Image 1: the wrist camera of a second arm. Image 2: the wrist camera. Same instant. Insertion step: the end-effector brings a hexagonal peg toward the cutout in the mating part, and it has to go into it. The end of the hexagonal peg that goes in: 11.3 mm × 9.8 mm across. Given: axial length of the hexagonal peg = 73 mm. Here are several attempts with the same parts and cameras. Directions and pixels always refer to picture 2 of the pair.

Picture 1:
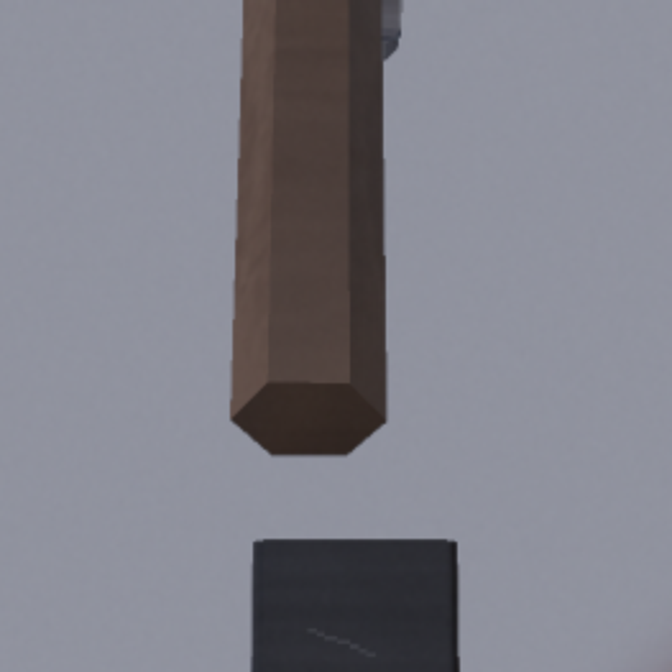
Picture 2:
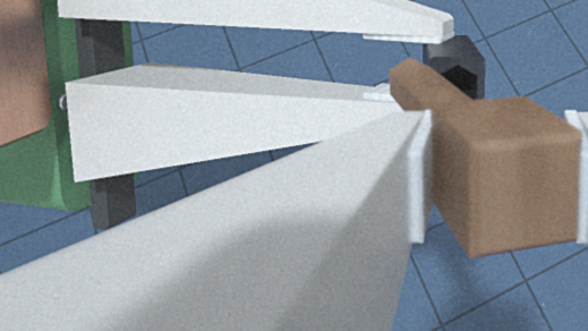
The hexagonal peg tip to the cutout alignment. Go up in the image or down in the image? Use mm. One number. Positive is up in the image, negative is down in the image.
-3.7

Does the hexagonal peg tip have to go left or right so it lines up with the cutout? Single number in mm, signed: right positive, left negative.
11.4

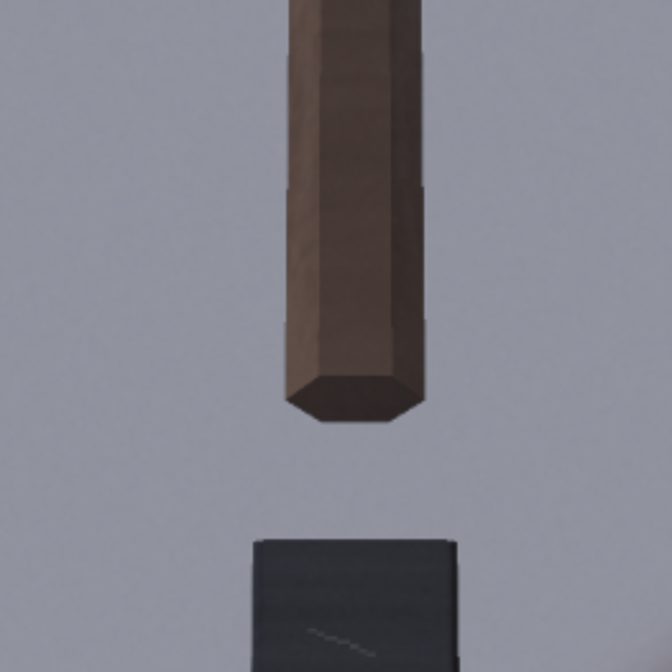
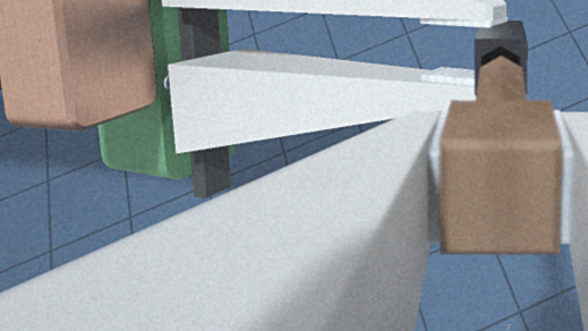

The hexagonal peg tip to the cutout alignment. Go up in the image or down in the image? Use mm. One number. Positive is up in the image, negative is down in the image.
0.0

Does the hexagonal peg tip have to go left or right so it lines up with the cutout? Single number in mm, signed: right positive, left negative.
-0.1

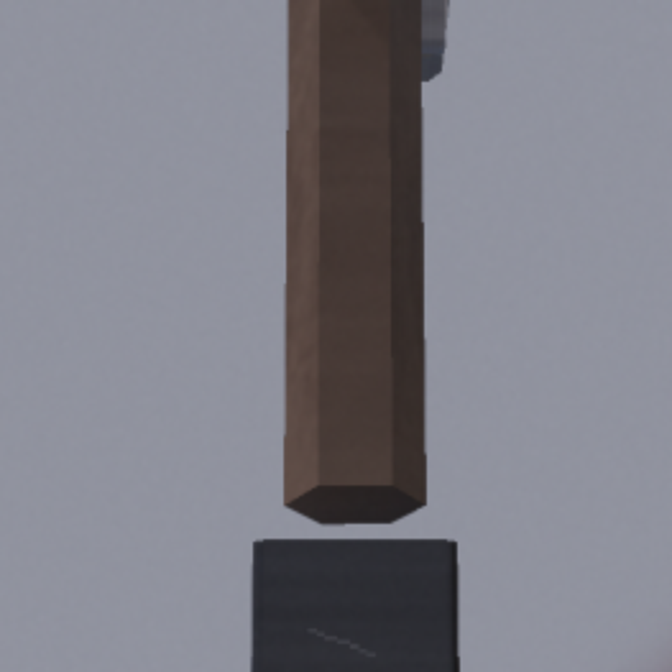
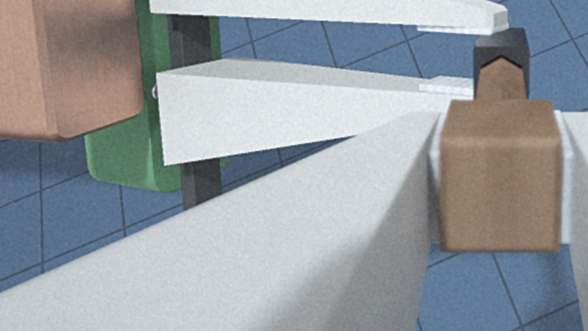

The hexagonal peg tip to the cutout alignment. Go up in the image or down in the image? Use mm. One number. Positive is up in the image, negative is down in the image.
0.0

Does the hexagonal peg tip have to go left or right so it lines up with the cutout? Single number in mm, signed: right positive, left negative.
0.0

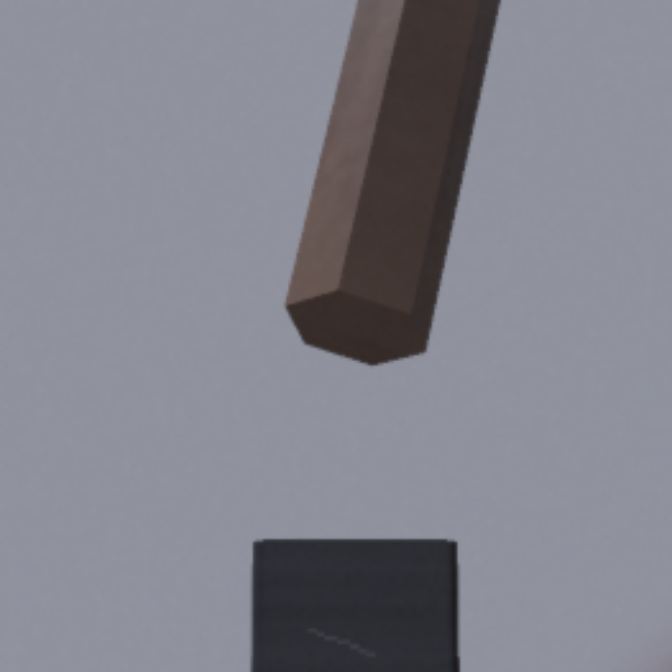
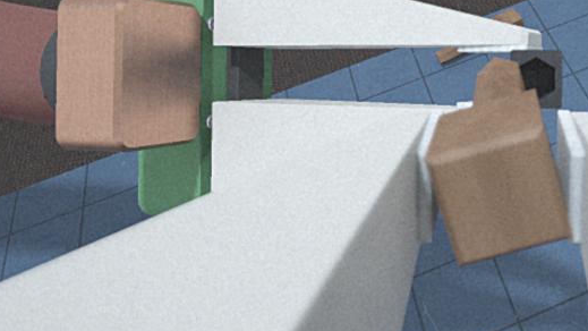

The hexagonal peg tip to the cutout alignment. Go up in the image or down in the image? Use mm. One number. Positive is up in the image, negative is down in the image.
0.0

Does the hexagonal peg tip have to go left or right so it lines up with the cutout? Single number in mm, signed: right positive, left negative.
8.2
